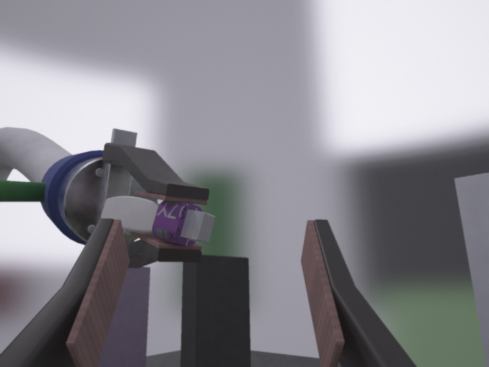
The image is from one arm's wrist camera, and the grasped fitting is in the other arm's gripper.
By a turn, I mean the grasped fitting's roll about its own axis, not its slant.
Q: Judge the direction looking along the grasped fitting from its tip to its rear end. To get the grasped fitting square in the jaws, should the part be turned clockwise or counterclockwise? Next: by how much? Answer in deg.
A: Counterclockwise, 12°
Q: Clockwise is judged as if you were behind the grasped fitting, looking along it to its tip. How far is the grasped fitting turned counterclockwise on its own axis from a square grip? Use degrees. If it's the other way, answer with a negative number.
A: 12
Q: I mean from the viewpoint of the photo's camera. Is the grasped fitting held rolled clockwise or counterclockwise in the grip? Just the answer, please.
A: Clockwise
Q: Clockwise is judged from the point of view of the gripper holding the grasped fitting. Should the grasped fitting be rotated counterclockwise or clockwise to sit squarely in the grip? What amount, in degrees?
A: Clockwise, 12°
